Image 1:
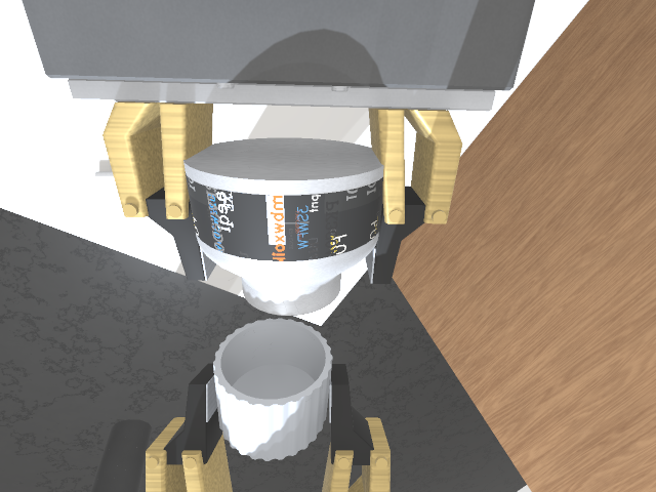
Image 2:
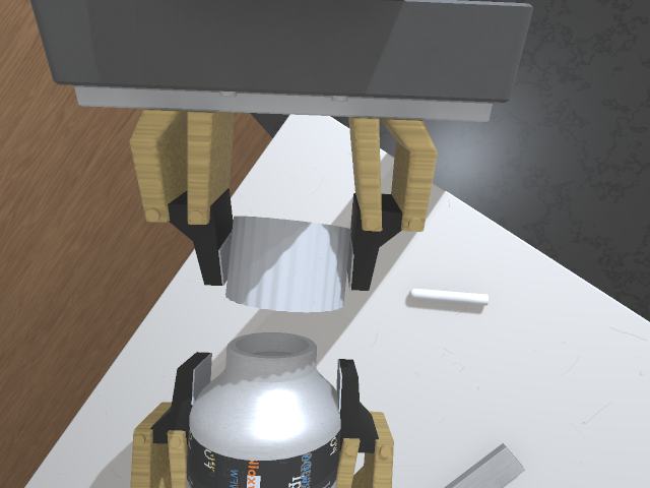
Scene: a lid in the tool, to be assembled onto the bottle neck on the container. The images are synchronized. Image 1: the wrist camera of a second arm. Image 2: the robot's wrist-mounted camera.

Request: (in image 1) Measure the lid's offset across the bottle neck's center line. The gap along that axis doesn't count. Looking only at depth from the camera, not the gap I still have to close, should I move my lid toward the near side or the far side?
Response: Toward the far side.
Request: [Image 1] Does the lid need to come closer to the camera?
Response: No.
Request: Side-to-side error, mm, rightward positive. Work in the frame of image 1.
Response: -8.9 mm
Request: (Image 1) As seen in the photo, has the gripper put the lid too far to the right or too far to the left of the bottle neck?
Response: It has put it too far to the left.
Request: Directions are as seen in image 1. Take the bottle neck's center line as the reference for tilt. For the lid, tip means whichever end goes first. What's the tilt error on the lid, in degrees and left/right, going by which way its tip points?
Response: 3° right
